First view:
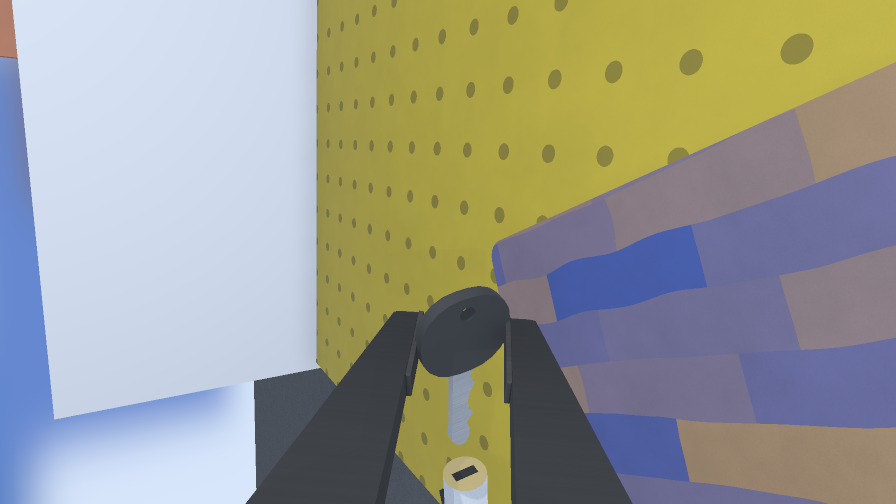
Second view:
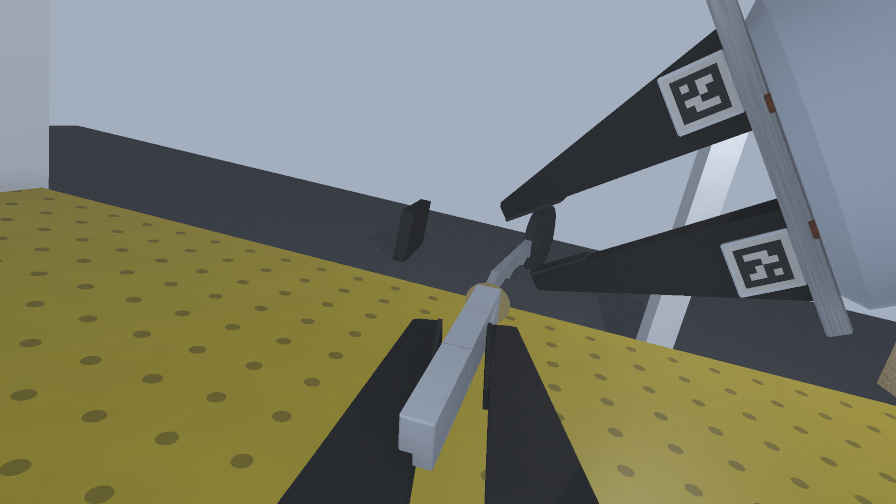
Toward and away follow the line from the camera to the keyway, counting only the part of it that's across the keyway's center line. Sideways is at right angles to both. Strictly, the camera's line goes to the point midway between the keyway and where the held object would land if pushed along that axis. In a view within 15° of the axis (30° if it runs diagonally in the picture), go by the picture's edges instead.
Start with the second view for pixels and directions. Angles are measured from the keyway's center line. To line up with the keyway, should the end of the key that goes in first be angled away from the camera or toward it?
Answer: toward
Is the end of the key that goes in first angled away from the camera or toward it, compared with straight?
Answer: away
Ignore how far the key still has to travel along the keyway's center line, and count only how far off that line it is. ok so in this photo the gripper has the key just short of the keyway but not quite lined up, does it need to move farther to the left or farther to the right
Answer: farther to the right
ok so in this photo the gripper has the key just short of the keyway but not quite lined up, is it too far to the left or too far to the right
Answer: too far to the left
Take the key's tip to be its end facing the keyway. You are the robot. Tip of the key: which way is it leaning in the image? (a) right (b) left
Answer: b
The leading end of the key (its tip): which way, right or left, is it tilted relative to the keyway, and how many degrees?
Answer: Left, 10°
